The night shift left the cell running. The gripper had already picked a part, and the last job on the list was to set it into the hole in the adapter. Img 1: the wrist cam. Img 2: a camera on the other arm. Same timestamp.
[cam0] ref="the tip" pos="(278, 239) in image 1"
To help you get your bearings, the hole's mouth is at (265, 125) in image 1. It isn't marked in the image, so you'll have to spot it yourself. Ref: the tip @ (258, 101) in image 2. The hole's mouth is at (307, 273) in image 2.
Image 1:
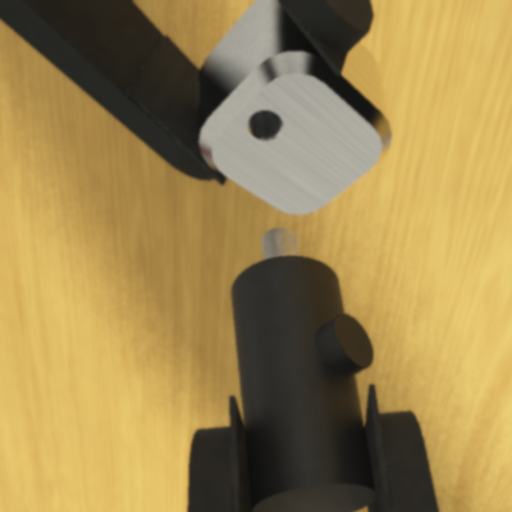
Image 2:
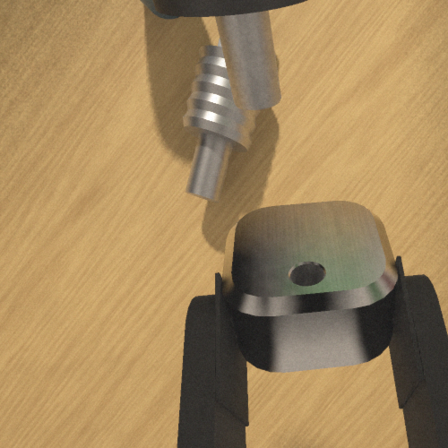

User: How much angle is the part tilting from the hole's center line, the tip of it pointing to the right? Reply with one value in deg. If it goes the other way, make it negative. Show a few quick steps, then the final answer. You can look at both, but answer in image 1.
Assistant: Tip at (278, 239)
30 mm back along its center line: (304, 428)
If it were straight, that would be at (294, 429)
The difference has a component of 9.9 px to the right
At about 7.88 px/mm, that's 9.9 / 7.88 = 1.3 mm
Its rear end leans asin(1.3 / 30) = 2° that way, so its tip points to the left
Final answer: -2
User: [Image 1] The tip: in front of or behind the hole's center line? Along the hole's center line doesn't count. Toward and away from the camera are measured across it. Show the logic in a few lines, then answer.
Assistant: Image 1: tip at (278, 239), hole at (265, 125)
Image 2: tip at (258, 101), hole at (307, 273)
Let g be the gap along the axis, d the offset away from image 1's camera, and s the offset to the right in image 1
s ≈ 0.6 mm
In image 1 it looks 14.4 mm out along the axis: 0.65 g + 0.76 d = 14.4
In image 2 it looks -3.2 mm across the axis (right is positive): 0.72 d - 0.69 s = -3.2
Solving: g = 26.7 mm, d = -3.9 mm
Final answer: In front
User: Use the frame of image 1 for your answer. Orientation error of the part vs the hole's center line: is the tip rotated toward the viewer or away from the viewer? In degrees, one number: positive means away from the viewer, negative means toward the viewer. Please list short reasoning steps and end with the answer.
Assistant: Tip at (278, 239)
30 mm back along its center line: (304, 428)
If it were straight, that would be at (294, 429)
The difference has a component of 0.0 px away from the viewer
At about 3.16 px/mm, that's 0.0 / 3.16 = 0.0 mm
Its rear end leans asin(0.0 / 30) = 0° that way
Final answer: 0
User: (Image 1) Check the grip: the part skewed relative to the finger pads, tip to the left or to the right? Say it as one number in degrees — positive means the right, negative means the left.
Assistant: -3
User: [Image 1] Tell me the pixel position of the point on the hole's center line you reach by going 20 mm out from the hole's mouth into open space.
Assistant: (273, 222)
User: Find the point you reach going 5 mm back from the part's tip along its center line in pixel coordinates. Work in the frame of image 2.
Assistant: (248, 48)
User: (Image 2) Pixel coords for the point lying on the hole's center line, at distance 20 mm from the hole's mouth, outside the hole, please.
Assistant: (293, 148)
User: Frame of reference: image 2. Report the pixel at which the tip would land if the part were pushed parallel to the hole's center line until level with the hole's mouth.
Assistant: (287, 285)
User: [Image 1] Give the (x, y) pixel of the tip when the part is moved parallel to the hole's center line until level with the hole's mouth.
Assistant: (267, 104)
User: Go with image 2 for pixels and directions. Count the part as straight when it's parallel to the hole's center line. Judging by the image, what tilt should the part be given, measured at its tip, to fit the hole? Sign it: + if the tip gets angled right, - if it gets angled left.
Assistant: -2°
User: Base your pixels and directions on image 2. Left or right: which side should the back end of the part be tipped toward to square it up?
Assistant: Right
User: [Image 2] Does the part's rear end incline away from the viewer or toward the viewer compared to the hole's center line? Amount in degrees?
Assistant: Away, 2°
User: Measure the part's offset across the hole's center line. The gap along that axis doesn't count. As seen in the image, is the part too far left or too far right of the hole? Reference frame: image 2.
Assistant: Too far left
